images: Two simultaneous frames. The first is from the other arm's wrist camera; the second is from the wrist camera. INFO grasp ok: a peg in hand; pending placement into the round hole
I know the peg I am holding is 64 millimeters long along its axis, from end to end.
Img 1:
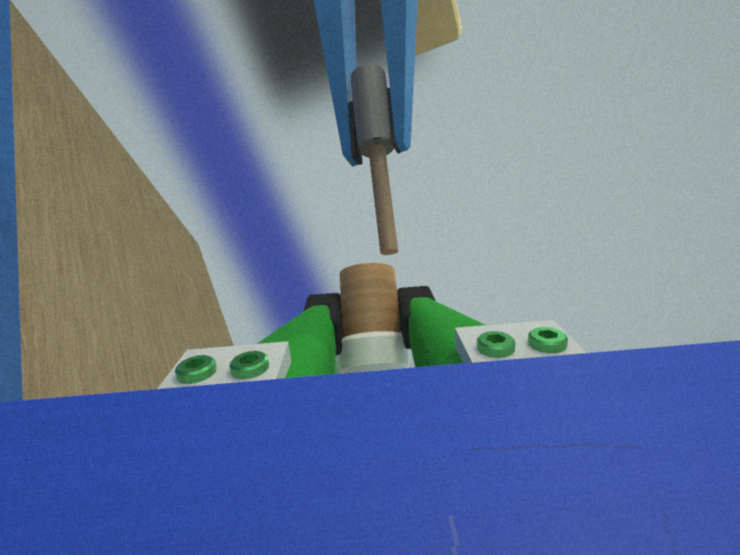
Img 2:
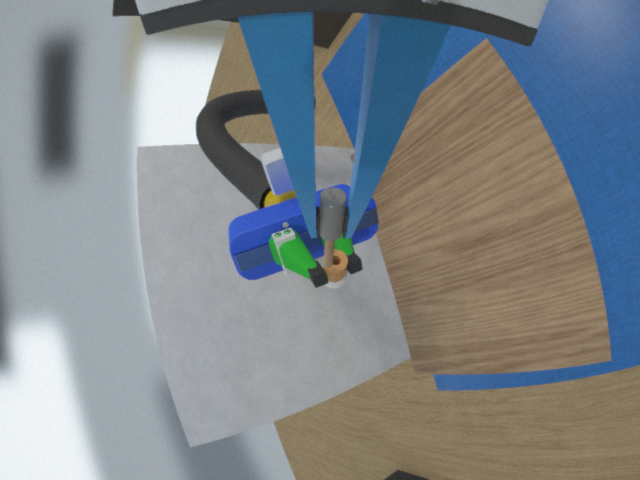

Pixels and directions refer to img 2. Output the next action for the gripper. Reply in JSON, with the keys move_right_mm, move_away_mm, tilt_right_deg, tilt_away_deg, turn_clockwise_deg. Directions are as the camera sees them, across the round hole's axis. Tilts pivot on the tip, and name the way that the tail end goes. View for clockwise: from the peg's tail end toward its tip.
{"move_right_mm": 4.6, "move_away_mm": 6.6, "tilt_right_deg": 0, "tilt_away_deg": -3, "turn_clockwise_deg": 0}
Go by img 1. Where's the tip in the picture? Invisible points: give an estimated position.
[389, 252]
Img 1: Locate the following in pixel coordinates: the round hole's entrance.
[367, 272]
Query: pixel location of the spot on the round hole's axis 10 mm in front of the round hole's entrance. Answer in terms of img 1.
[364, 240]
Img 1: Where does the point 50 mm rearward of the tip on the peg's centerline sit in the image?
[372, 110]
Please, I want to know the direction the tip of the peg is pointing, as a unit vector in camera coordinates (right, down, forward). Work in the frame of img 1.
[0.11, 0.96, -0.26]
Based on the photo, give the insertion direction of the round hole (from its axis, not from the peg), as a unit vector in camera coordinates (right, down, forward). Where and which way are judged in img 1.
[0.08, 0.95, -0.31]
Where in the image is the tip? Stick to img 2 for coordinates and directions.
[328, 264]
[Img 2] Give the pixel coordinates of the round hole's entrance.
[335, 260]
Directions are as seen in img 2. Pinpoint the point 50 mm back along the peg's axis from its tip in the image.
[332, 215]
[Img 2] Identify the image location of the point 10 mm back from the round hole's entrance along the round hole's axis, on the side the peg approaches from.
[336, 253]
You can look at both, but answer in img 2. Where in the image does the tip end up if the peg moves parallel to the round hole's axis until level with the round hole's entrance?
[327, 268]
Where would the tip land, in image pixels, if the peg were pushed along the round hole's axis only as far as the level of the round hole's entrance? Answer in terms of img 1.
[391, 274]
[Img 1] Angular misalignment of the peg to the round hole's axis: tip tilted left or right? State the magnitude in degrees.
right, 1°
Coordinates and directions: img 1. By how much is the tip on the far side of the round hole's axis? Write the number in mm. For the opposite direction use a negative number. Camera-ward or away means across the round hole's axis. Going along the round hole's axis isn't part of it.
3.9
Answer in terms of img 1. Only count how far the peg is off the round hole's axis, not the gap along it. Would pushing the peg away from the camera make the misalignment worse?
Yes
